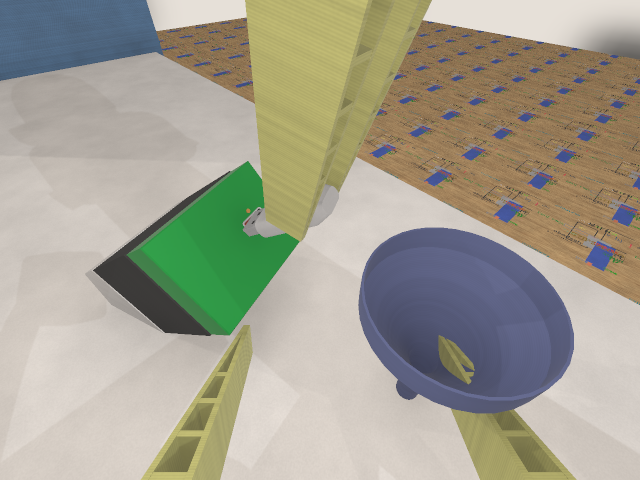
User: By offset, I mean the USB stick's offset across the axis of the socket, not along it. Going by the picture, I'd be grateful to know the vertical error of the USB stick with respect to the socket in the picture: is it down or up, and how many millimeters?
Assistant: Down, 1.1 mm
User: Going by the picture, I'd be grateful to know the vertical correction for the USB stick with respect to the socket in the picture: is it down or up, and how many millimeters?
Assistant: Up, 1.1 mm
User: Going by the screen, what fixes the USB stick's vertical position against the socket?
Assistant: Bring it higher
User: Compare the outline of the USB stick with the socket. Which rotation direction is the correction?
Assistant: Clockwise
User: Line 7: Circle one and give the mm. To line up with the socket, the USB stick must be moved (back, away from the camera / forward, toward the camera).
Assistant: Back, away from the camera, 3.9 mm
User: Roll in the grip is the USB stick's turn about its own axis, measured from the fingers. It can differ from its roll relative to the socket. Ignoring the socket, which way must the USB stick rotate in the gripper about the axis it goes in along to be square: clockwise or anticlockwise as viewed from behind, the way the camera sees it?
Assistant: clockwise
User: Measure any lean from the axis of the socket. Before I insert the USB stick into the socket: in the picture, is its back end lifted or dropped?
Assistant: Dropped
